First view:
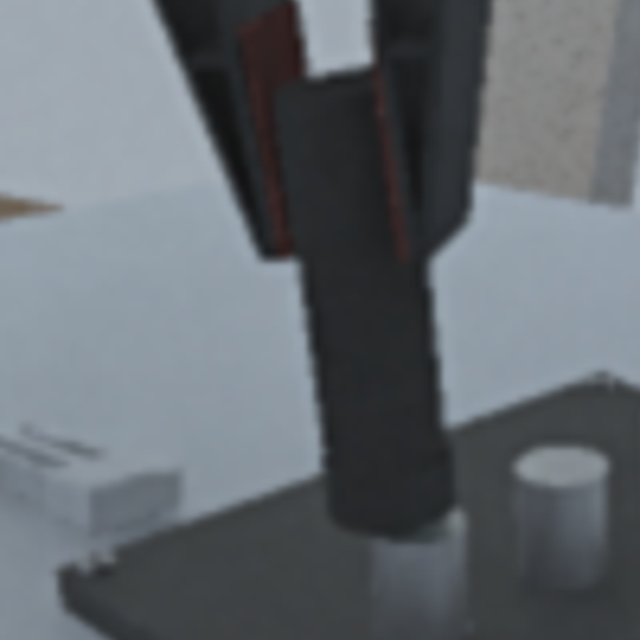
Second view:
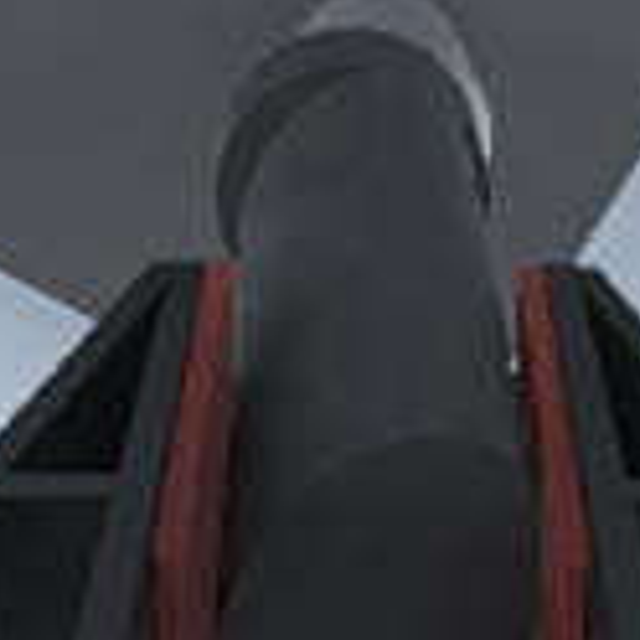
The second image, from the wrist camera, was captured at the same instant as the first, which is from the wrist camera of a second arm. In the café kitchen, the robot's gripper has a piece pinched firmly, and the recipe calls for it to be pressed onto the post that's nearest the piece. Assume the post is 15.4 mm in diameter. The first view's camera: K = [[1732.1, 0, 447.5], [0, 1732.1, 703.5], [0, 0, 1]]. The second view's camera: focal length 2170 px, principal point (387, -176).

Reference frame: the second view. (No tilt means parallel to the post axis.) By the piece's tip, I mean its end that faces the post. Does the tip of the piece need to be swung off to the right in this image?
No.
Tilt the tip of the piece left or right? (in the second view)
Left
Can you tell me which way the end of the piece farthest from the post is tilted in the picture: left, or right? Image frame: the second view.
Left
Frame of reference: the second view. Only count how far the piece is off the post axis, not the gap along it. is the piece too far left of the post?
yes
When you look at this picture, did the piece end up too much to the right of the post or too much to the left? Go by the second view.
left
